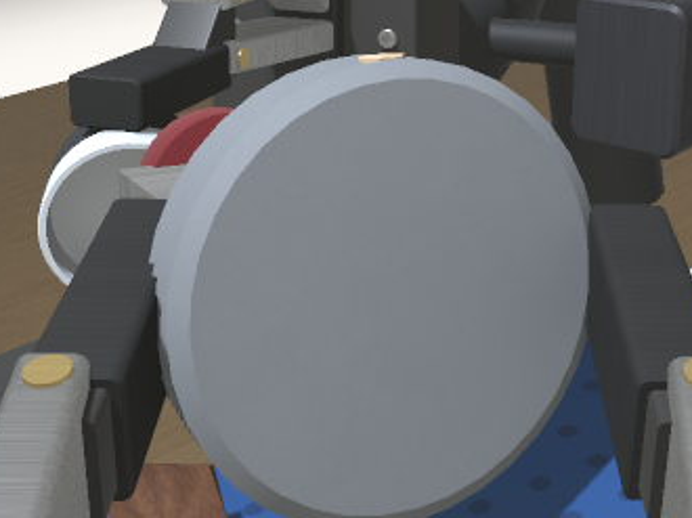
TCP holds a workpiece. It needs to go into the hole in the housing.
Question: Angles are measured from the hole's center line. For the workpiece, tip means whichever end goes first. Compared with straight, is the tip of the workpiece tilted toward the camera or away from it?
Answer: The tip is tilted 10° away from the camera.
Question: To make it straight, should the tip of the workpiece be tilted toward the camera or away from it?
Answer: The tip should be tilted 10° toward the camera.
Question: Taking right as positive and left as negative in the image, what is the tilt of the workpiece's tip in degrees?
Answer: -13°
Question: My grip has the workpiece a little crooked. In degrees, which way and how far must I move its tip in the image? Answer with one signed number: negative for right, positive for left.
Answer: -13°
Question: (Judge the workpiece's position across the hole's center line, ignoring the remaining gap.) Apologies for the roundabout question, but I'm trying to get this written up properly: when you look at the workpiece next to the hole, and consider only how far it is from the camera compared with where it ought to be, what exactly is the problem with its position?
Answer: It's too close to the camera
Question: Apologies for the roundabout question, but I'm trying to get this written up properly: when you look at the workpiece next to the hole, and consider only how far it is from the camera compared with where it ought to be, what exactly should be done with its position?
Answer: Move it farther from the camera
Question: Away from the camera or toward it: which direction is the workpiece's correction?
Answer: Away from the camera.
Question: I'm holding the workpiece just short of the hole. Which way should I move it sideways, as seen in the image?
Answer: Left.
